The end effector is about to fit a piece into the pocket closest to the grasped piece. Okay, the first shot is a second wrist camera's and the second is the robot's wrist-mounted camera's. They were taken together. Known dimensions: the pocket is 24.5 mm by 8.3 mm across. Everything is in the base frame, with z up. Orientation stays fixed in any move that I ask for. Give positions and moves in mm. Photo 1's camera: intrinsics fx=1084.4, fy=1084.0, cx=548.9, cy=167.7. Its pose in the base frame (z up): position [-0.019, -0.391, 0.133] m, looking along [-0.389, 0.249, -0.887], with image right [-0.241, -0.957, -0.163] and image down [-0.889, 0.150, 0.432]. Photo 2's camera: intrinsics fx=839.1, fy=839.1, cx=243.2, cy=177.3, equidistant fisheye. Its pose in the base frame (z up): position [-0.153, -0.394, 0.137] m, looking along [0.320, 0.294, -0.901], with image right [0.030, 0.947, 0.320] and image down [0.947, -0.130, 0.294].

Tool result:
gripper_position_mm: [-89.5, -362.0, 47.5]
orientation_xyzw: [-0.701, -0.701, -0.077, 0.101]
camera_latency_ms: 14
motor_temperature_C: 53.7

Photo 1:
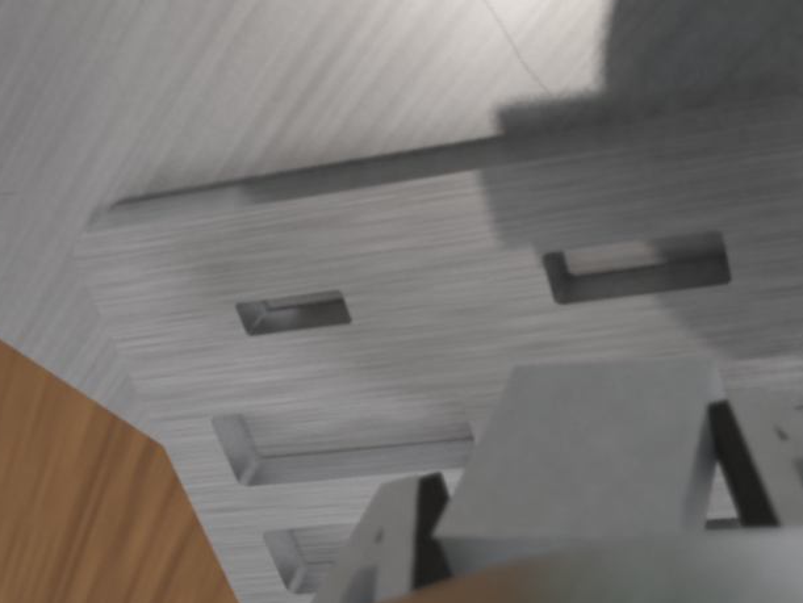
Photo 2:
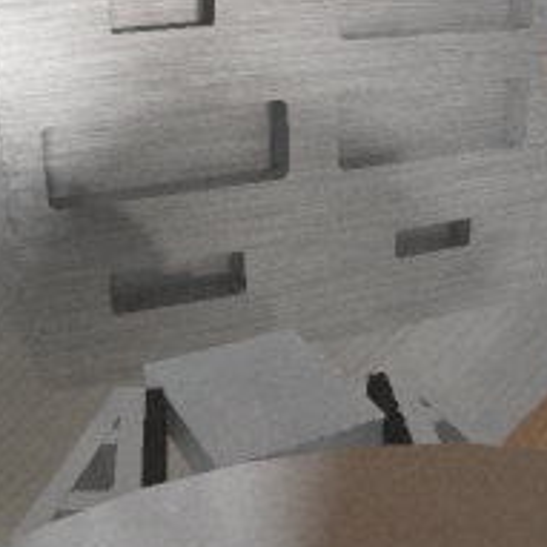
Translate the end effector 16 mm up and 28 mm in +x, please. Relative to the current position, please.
[28.0, 0.0, 16.0]
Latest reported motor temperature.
53.7 C
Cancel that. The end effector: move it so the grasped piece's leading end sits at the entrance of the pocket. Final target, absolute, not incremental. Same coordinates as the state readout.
[-90.5, -361.2, 20.1]
